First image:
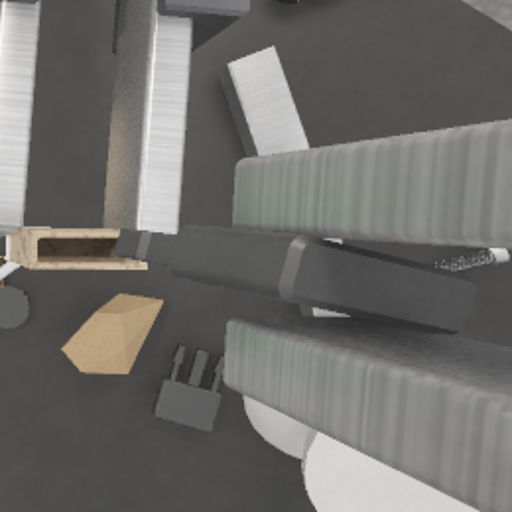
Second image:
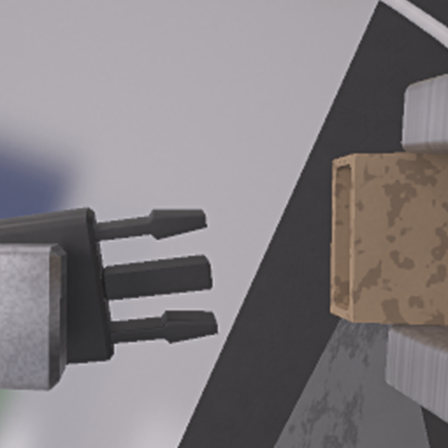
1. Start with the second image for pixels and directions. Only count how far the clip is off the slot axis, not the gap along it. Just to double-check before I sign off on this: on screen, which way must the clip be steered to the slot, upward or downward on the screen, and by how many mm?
Upward, 6.5 mm
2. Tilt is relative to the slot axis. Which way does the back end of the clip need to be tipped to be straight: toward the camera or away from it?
The back end needs to be tipped toward the camera.
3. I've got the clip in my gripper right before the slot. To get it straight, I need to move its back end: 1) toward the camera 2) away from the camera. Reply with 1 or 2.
1
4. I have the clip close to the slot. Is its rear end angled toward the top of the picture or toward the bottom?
Bottom
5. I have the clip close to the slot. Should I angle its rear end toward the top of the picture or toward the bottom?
Top
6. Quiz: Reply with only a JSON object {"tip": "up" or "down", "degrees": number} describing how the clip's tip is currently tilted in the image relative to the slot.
{"tip": "up", "degrees": 8}
